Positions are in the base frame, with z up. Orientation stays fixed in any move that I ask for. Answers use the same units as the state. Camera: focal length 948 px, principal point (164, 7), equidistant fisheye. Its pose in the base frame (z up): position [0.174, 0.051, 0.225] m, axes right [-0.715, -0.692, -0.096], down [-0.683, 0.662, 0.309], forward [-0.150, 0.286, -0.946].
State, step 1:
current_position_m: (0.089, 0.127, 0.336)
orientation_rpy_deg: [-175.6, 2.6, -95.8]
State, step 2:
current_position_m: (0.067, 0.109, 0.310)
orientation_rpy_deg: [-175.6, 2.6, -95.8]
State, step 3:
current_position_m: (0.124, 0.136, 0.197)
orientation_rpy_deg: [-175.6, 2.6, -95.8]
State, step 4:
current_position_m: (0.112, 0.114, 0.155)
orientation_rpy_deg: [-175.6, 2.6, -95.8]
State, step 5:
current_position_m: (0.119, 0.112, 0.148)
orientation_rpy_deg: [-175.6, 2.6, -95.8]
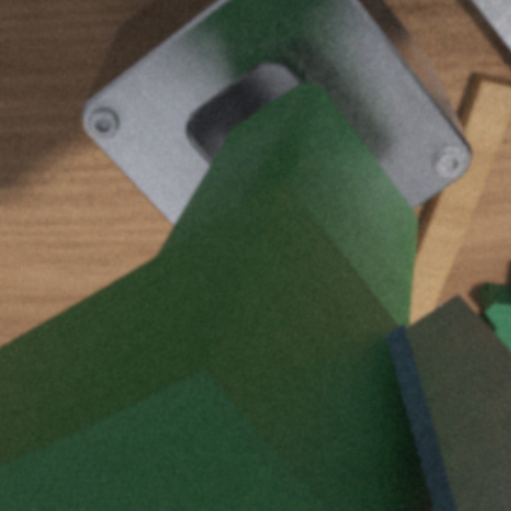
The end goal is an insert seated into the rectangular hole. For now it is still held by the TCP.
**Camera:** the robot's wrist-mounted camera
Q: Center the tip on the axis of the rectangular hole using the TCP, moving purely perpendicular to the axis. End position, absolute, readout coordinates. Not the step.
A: (0.122, 0.119, 0.148)

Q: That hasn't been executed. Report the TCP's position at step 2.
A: (0.067, 0.109, 0.310)

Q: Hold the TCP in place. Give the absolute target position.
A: (0.119, 0.112, 0.148)
